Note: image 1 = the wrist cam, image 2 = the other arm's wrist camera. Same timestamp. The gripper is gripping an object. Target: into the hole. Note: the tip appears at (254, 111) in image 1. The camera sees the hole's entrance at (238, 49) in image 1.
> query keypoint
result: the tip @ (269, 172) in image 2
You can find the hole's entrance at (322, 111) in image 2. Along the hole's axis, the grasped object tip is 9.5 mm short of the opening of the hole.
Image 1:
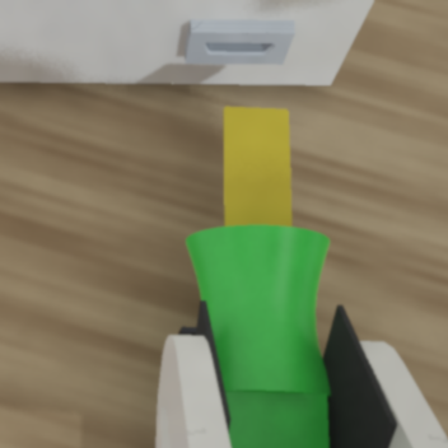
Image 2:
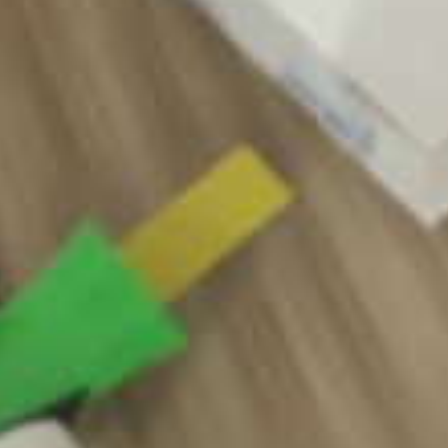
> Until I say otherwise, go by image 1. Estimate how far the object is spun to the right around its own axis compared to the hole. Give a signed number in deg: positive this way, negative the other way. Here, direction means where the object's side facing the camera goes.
+2
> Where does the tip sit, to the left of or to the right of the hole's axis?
right
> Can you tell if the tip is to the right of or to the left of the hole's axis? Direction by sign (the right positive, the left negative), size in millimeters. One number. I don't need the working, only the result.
+1.8
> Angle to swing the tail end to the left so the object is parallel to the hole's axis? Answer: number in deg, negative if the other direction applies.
-1
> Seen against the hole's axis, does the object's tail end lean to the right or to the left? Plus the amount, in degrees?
left, 1 degree
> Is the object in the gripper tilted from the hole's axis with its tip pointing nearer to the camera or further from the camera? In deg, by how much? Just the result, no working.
nearer, 1 degree
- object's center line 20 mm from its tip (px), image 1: (257, 254)
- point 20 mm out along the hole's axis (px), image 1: (243, 185)
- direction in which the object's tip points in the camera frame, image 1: [0.02, -0.98, 0.21]
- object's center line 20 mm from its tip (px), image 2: (124, 291)
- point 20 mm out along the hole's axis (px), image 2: (186, 223)
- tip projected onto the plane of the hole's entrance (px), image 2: (332, 120)
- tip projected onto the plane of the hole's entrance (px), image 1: (252, 47)
